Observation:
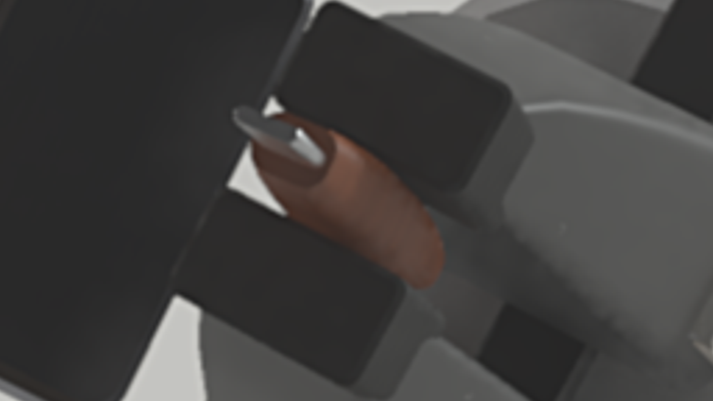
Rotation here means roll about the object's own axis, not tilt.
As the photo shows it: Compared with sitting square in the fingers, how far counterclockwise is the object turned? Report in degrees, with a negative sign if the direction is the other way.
4
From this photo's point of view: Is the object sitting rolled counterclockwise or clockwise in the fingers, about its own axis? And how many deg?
Counterclockwise, 4°
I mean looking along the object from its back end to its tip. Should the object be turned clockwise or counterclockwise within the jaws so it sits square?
Counterclockwise
